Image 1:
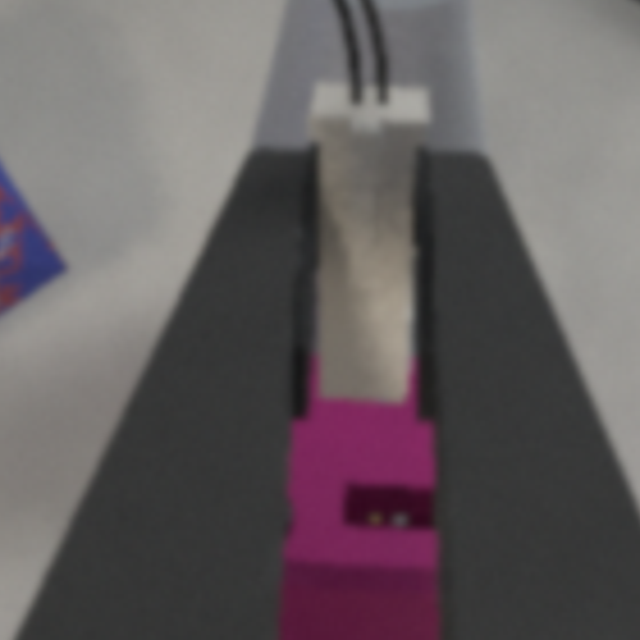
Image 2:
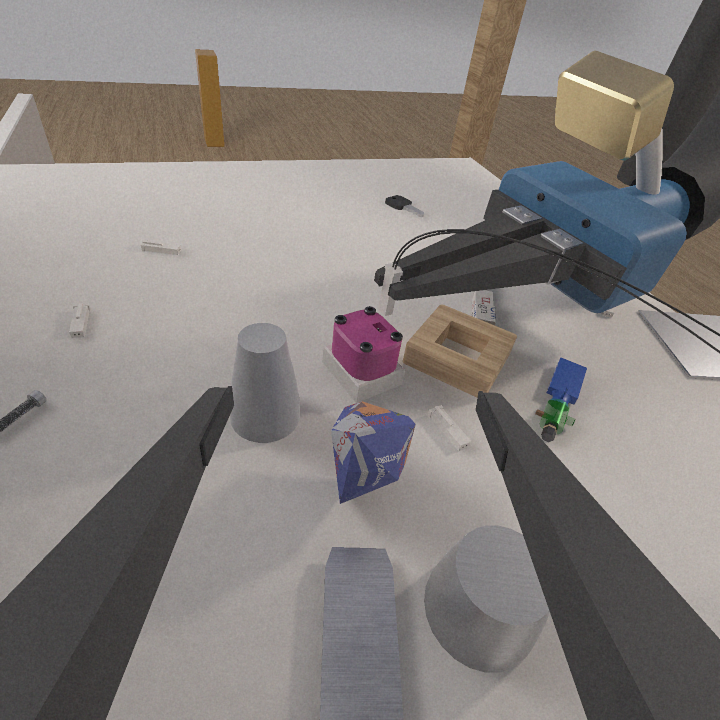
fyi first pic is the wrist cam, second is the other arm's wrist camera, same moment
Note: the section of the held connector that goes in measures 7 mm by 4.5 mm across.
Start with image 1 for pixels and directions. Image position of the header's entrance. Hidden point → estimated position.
[389, 506]

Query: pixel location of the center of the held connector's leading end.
[364, 384]

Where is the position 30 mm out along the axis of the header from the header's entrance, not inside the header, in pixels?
[412, 211]

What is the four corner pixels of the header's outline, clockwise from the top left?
[344, 482], [433, 486], [435, 530], [343, 526]

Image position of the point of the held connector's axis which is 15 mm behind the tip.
[367, 232]

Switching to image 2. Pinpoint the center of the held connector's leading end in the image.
[385, 311]

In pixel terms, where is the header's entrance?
[379, 327]

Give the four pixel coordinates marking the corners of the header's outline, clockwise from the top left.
[371, 324], [379, 322], [387, 330], [379, 332]

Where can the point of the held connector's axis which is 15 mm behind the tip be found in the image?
[390, 288]

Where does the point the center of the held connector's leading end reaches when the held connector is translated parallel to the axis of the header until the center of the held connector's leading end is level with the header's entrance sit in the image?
[381, 330]

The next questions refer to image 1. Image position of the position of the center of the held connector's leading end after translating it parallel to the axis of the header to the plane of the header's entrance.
[356, 500]

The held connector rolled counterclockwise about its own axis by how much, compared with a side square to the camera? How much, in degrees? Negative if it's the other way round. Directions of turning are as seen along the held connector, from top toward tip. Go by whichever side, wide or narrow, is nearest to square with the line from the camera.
-4.7

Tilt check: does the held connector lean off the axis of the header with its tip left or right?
right

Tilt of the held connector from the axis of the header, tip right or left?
right

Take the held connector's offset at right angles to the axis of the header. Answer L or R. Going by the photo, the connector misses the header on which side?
L

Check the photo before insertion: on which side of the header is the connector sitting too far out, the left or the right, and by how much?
The left, 2.8 mm

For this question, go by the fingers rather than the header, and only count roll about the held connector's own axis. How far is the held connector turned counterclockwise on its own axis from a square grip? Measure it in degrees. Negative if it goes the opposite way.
-4.7

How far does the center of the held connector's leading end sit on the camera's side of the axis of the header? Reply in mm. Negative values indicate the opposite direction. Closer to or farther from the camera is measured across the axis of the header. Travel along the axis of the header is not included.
-0.4

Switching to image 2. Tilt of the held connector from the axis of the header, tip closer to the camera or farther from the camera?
farther

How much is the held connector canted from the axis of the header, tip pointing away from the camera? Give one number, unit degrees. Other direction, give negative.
+1.6
